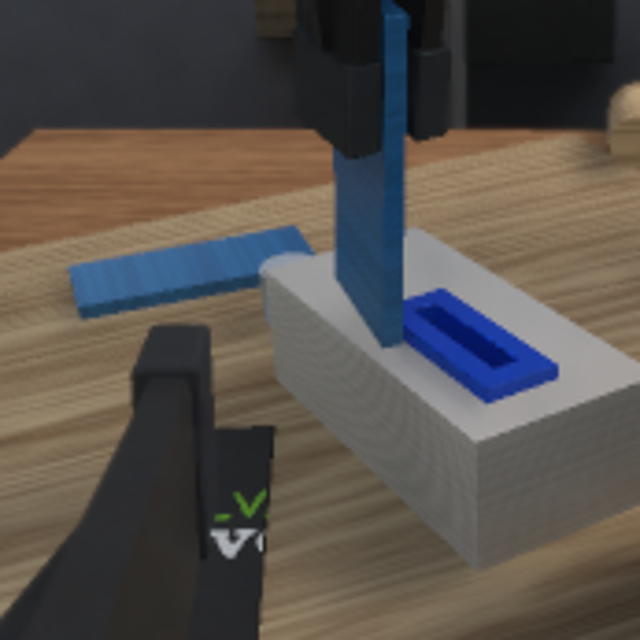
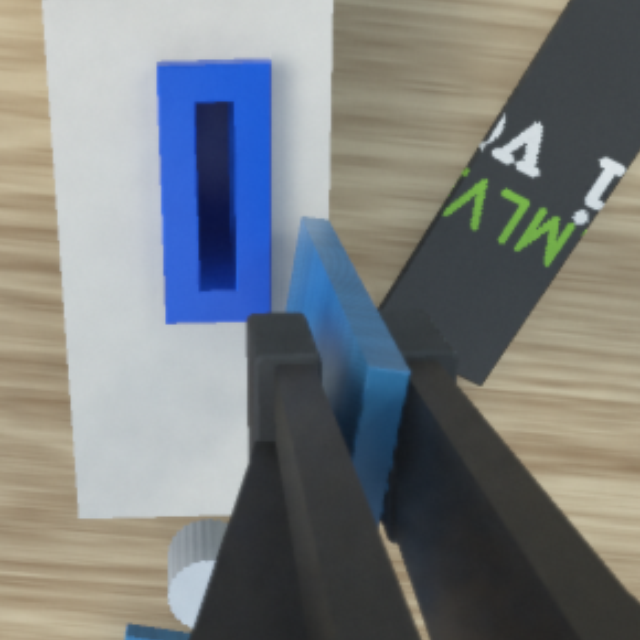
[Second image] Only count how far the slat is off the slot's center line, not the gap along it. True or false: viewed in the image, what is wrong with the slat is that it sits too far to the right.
True
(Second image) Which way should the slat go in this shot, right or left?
It should go left.
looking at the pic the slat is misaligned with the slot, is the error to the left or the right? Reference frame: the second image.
to the right
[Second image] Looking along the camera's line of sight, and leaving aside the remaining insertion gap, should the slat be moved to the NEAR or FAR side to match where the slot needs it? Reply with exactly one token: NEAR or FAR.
NEAR
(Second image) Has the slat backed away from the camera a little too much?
Yes
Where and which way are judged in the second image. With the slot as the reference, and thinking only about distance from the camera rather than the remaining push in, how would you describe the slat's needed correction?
Closer to the camera
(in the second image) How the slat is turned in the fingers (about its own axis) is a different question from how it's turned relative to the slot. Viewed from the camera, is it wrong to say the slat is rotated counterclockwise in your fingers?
Yes
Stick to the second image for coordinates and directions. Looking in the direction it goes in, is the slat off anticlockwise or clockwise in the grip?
clockwise
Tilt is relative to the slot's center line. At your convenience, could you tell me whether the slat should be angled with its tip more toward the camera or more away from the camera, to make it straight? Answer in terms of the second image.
Toward
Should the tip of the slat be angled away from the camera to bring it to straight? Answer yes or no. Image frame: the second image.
no
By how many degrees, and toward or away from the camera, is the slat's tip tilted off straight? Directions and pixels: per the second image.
6.5 degrees, away from the camera.
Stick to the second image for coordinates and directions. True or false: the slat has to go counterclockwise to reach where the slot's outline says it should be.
True.
